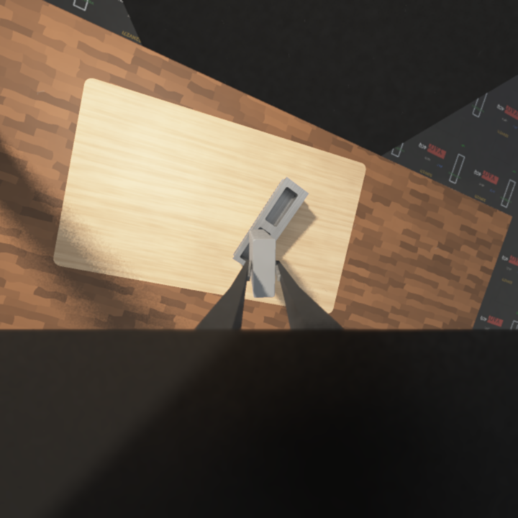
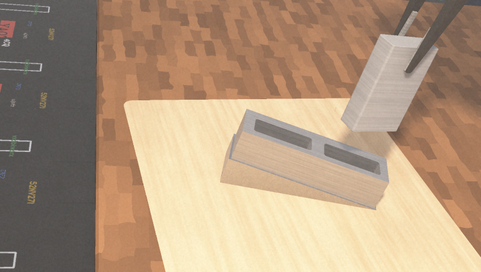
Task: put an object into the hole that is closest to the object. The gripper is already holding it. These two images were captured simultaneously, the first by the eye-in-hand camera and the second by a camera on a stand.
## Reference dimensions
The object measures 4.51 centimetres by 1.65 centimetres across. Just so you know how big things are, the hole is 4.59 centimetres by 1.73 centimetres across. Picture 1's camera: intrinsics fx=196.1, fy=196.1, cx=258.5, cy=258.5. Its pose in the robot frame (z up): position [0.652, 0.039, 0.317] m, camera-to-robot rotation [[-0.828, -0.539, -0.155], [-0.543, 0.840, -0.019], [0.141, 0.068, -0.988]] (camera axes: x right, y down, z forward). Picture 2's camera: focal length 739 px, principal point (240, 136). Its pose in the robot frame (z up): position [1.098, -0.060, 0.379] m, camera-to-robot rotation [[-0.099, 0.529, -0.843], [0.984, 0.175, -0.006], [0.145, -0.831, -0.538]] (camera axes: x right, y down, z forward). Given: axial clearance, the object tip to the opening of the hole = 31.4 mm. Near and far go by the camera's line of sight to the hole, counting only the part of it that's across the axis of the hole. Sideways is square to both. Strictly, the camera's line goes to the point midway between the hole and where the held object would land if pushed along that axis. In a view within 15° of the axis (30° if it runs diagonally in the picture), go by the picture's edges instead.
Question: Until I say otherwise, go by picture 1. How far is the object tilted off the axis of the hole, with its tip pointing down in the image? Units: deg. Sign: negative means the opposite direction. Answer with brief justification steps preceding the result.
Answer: Tip at (256, 250)
50 mm back along its center line: (261, 262)
If it were straight, that would be at (258, 261)
The difference has a component of 0.9 px down in the image
At about 1.16 px/mm, that's 0.9 / 1.16 = 0.8 mm
Its back end leans asin(0.8 / 50) = 1° that way, so its tip points up in the image
Answer: -1
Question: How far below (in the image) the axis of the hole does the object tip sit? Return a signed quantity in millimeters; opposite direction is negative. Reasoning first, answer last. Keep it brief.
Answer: Tip at (256, 250), hole at (255, 245)
Gap along the axis ≈ 31.4 mm
Pushed straight in, it lands at (256, 245)
Its miss has a component of 0.1 px up in the image
Scale that way ≈ 0.8 px/mm
Offset = 0.1 / 0.8 = 0.1 mm
Answer: -0.1
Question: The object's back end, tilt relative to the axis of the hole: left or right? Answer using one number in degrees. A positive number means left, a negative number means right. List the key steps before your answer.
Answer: Tip at (256, 250)
50 mm back along its center line: (261, 262)
If it were straight, that would be at (258, 261)
The difference has a component of 3.3 px right
At about 1.2 px/mm, that's 3.3 / 1.2 = 2.8 mm
Its back end leans asin(2.8 / 50) = 3° that way, so its tip points left
Answer: -3
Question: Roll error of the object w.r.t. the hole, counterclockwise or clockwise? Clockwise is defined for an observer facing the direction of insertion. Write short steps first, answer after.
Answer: Across its tip, its midline runs from (249, 250) to (264, 250)
Matched to the hole, that would run from (250, 246) to (263, 254)
So it's rolled about 34° counterclockwise
Answer: Counterclockwise
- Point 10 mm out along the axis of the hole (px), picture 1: (255, 247)
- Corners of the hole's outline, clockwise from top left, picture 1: (259, 226), (271, 234), (250, 264), (239, 257)
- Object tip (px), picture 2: (368, 125)
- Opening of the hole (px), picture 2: (352, 159)
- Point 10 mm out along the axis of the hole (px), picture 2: (357, 148)
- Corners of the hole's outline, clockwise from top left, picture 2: (324, 142), (379, 162), (380, 175), (324, 155)
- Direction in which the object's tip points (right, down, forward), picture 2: [-0.32, 0.81, 0.48]
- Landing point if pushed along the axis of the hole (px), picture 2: (351, 158)
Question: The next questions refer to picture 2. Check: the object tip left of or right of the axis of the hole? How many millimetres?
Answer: 1.0 mm left
